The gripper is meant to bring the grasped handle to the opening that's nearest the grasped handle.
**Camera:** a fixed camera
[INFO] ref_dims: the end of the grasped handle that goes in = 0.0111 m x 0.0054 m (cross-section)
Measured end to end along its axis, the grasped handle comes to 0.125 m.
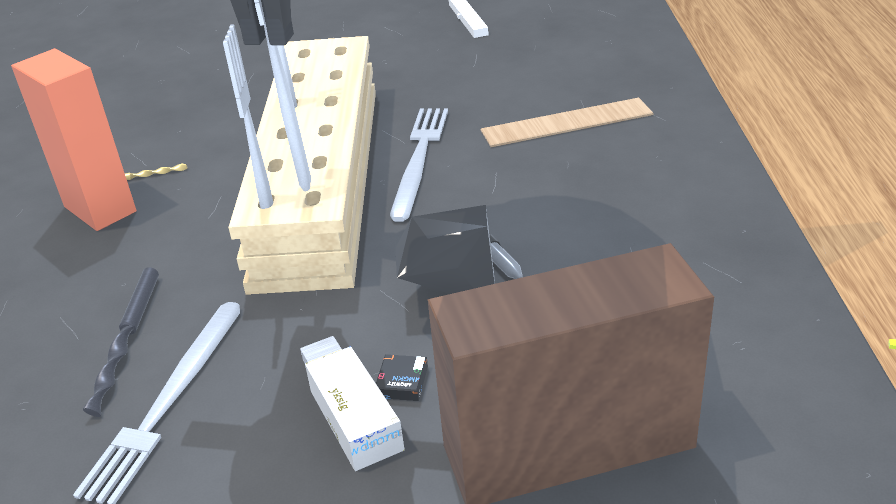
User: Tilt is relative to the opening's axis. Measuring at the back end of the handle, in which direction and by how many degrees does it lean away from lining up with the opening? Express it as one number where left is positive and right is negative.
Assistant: +3°
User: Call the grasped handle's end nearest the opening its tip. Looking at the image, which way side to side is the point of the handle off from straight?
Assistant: Right
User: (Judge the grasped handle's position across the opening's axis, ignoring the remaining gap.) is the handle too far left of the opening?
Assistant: yes
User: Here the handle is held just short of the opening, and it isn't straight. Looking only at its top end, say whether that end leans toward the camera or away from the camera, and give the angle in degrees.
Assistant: Away from the camera, 5°
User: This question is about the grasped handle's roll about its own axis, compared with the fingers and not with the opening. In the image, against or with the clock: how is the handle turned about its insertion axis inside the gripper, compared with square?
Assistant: against the clock
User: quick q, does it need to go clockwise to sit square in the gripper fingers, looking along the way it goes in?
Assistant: yes
